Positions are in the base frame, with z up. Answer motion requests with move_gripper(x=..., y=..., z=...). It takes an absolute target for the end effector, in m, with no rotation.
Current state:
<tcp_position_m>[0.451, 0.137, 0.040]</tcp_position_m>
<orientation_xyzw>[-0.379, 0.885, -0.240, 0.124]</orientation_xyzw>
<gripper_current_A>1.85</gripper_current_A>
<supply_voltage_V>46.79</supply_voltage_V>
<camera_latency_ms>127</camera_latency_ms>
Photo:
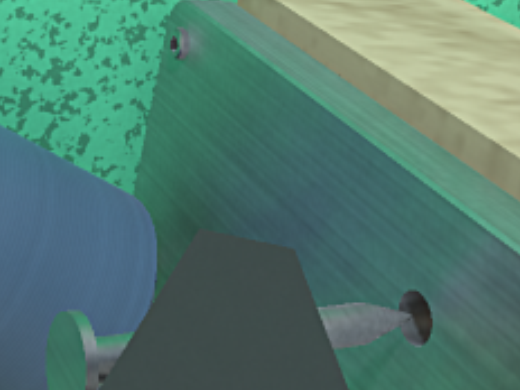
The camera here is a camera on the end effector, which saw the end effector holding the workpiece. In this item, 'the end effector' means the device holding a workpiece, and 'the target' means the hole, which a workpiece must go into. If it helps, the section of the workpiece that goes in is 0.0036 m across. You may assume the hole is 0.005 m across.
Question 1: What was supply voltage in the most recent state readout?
46.79 V
